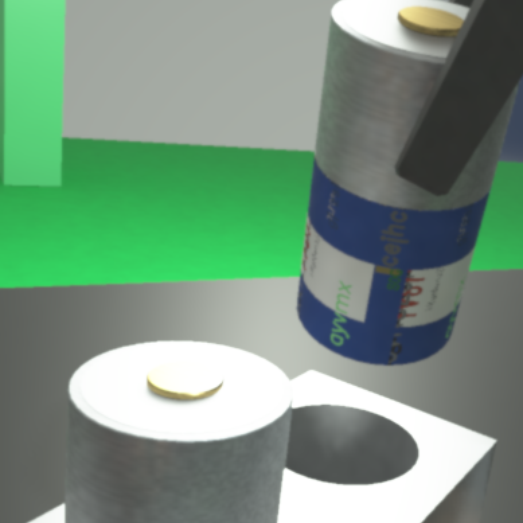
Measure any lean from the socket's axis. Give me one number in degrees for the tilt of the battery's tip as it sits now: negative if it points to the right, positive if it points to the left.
+2°

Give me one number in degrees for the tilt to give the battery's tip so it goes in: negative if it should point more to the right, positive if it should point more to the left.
-2°

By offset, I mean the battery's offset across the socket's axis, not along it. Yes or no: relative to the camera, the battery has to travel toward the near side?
No

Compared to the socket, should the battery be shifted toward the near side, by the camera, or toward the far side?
Toward the far side, 1 mm.

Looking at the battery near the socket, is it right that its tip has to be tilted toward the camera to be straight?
Yes

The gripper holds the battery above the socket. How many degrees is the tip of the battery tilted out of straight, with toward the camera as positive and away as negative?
-18°

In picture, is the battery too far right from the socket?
Yes

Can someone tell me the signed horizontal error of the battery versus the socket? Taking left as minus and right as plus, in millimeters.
+3 mm
